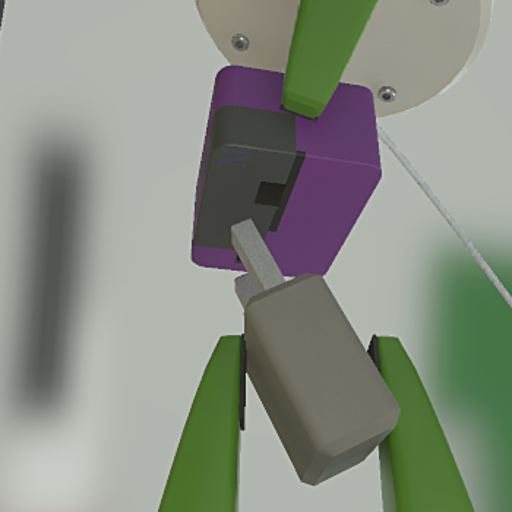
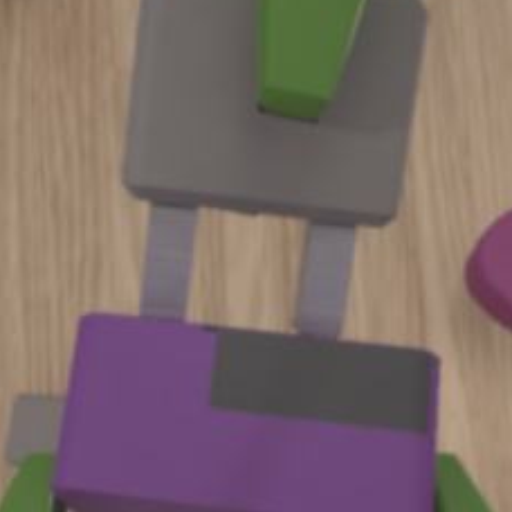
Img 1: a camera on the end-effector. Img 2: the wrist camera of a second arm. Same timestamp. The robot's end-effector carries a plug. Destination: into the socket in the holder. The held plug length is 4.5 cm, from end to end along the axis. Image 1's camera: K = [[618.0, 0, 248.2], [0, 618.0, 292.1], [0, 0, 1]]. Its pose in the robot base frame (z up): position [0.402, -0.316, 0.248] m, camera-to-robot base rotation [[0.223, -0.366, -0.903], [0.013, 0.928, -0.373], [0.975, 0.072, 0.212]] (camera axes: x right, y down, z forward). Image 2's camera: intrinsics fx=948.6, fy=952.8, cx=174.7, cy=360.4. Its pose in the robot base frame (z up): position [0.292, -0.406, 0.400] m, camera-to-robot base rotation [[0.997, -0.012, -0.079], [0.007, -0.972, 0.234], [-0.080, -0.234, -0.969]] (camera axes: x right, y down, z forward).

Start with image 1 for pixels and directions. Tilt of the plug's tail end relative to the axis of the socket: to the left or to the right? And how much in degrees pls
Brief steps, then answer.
Leading end at [241, 256]
30 mm back along its center line: [309, 384]
If it were straight, that would be at [236, 396]
The difference has a component of 73.6 px to the right
At about 5.44 px/mm, that's 73.6 / 5.44 = 13.5 mm
Its tail end leans asin(13.5 / 30) = 27° that way, so its leading end points to the left
Answer: Right, 27°

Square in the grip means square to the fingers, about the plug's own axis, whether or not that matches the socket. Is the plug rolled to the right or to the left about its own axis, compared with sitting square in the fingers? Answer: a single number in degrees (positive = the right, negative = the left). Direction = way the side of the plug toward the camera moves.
1

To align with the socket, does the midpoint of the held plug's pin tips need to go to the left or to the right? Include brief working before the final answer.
Leading end at [241, 256], socket at [258, 227]
Gap along the axis ≈ 7.9 mm
Pushed straight in, it lands at [242, 225]
Its miss has a component of 16.7 px to the left
Scale that way ≈ 4.73 px/mm
Offset = 16.7 / 4.73 = 3.5 mm
Answer: Right

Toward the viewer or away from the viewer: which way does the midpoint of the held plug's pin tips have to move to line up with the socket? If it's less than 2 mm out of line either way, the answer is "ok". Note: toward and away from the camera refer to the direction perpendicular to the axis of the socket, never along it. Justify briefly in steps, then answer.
Image 1: leading end at [241, 256], socket at [258, 227]
Image 2: leading end at [239, 326], socket at [233, 374]
Let g be the gap along the axis, d the offset away from image 1's camera, and s the offset to the right in image 1
s ≈ -3.5 mm
In image 1 it looks 6.1 mm out along the axis: 0.82 g + 0.58 d + 0.01 s = 6.1
In image 2 it looks 0.1 mm across the axis (right is positive): -0.99 d + 0.16 s = 0.1
Solving: g = 8.0 mm, d = -0.7 mm
Answer: ok

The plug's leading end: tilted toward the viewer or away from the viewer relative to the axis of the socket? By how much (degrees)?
Toward, 4°

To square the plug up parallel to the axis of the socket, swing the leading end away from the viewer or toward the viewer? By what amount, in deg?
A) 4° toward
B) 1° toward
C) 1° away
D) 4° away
D

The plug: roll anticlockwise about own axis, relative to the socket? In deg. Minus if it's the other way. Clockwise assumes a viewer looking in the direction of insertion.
12

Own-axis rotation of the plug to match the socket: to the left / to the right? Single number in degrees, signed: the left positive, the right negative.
-12
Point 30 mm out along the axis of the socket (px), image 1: [256, 358]
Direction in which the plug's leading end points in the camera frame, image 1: [-0.43, -0.82, 0.38]
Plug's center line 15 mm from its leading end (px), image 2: [253, 218]
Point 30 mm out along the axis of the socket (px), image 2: [257, 171]
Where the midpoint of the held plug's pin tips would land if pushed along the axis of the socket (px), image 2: [232, 381]

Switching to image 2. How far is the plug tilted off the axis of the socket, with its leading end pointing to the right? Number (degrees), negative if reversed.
-1
